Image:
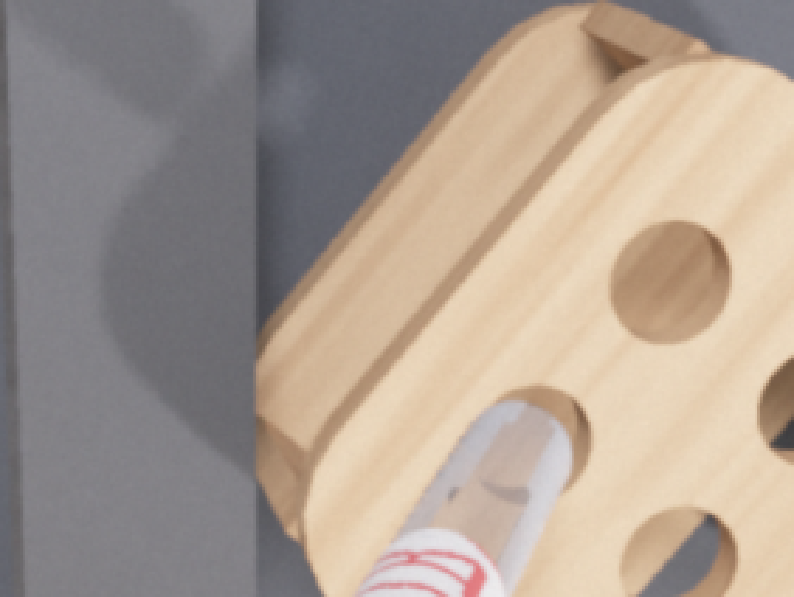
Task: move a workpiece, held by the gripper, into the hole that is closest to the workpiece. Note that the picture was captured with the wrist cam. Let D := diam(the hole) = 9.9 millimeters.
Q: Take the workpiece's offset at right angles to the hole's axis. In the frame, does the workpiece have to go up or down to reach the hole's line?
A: It has to go down in the frame.

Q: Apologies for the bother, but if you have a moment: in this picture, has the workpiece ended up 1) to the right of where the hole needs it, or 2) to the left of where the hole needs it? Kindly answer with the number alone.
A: 2

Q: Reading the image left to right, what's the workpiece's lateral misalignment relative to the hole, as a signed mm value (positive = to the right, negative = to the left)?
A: -3.6 mm

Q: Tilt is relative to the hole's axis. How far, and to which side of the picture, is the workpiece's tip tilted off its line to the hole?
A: 22° to the right

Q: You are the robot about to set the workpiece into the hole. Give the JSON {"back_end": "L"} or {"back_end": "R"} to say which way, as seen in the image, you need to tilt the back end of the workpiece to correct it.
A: {"back_end": "R"}

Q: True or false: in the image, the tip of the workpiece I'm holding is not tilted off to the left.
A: True
